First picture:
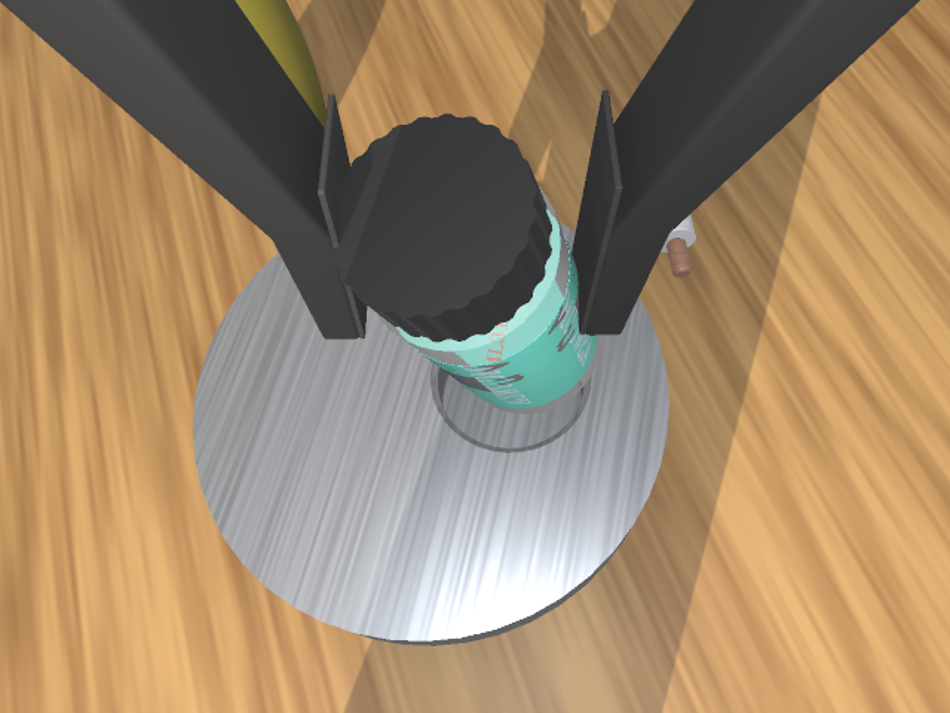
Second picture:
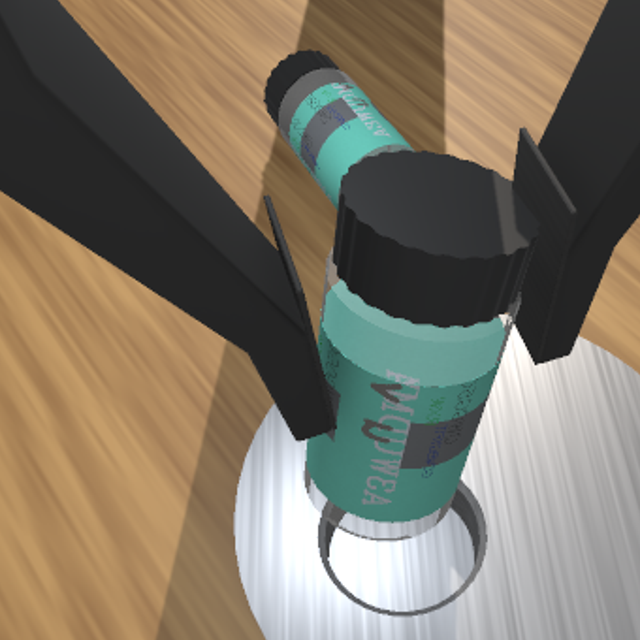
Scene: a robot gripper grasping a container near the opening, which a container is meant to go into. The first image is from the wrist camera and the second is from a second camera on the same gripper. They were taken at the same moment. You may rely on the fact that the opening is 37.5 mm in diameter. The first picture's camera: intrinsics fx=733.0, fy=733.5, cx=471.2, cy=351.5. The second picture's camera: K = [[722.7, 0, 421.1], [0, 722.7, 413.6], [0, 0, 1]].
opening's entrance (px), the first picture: (510, 375)
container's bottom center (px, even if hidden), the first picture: (529, 344)
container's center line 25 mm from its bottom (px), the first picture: (502, 309)
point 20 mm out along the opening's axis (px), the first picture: (507, 340)
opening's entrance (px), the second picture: (402, 532)
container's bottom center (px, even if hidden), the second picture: (378, 483)
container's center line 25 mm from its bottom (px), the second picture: (397, 401)
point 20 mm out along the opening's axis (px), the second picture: (404, 495)
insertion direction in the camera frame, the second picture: [-0.04, 0.53, 0.85]
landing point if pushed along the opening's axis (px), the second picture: (379, 527)
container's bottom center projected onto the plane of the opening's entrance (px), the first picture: (529, 385)

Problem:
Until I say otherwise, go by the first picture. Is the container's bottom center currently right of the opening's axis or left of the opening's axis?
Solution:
right

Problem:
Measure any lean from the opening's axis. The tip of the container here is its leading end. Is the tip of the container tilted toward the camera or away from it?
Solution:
away

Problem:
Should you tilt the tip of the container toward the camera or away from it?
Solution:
toward

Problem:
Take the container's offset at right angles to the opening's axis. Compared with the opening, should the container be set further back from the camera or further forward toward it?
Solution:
Further back

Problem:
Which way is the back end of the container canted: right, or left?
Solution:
It's canted left.

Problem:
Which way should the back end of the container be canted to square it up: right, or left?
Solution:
It should be canted right.
